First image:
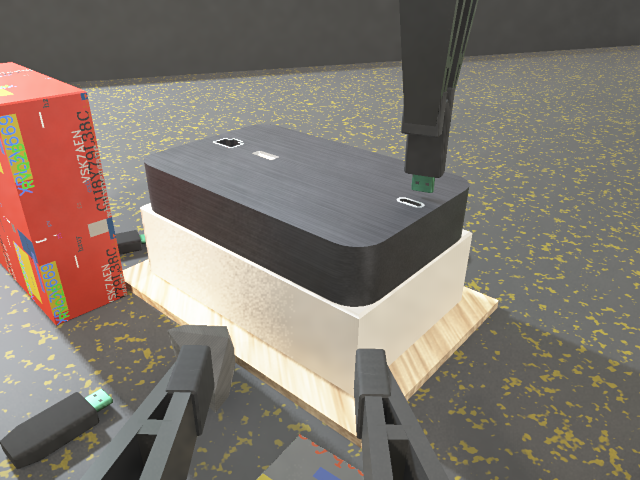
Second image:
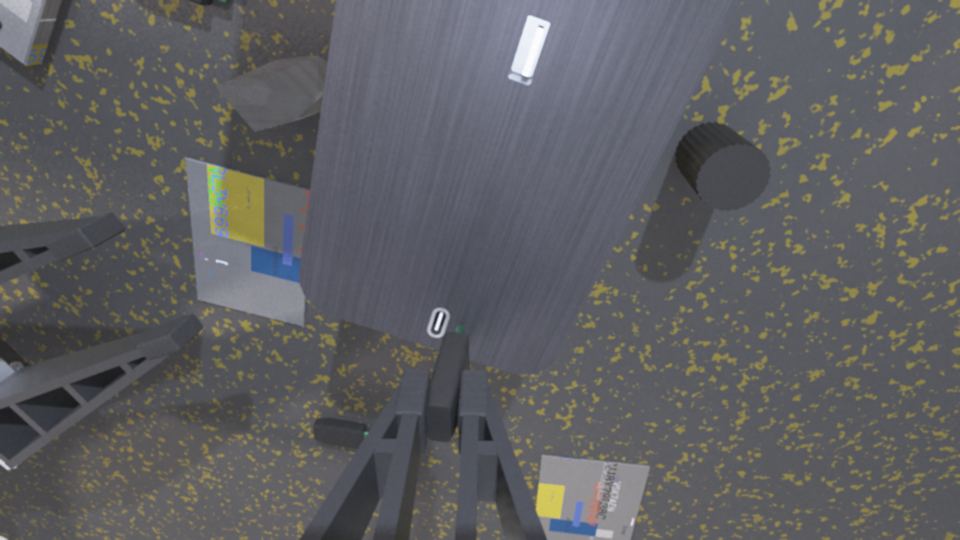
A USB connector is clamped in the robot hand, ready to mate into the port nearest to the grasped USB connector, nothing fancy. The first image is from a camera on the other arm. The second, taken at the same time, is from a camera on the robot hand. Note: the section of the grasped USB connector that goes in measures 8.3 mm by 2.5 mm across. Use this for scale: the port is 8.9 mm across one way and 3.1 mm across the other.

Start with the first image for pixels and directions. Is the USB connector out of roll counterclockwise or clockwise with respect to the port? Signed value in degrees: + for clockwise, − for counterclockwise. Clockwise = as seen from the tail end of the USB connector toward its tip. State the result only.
-17
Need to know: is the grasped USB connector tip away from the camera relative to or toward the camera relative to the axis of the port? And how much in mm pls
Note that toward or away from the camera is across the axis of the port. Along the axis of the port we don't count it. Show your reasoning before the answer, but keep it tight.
The first image: tip at x=422, y=190, port at x=410, y=202
The second image: tip at x=460, y=336, port at x=438, y=323
Let g be the gap along the axis, d the offset away from the first image's camera, and s the offset to the right in the first image
s ≈ 3.8 mm
In the first image it looks 4.6 mm out along the axis: 0.91 g + 0.41 d = 4.6
In the second image it looks 7.2 mm across the axis (right is positive): 0.87 d + 0.49 s = 7.2
Solving: g = 2.3 mm, d = 6.1 mm
=> 6.1 mm away
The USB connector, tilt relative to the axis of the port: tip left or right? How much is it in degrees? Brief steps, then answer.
Tip at x=422, y=190
10 mm back along its center line: x=424, y=165
If it were straight, that would be at x=425, y=165
The difference has a component of 0.3 px left
At about 2.83 px/mm, that's 0.3 / 2.83 = 0.1 mm
Its tail end leans asin(0.1 / 10) = 1° that way, so its tip points right
=> 1 deg right
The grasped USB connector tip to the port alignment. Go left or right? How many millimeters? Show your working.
Tip at x=422, y=190, port at x=410, y=202
Gap along the axis ≈ 2.4 mm
Pushed straight in, it lands at x=421, y=196
Its miss has a component of 10.5 px right
Scale that way ≈ 2.77 px/mm
Offset = 10.5 / 2.77 = 3.8 mm
=> 3.8 mm left
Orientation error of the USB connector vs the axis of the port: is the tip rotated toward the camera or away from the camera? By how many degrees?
0 deg
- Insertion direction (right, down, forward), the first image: [-0.01, 0.88, 0.48]
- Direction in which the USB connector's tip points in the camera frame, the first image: [0.00, 0.88, 0.47]
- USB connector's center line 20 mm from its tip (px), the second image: x=448, y=384
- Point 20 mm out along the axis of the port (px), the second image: x=423, y=369
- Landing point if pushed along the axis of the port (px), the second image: x=461, y=331
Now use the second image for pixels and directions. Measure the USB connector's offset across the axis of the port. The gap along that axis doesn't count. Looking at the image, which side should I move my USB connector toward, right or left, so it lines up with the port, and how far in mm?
Left, 7.2 mm
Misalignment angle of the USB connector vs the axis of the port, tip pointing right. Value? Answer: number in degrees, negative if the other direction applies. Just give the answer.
0
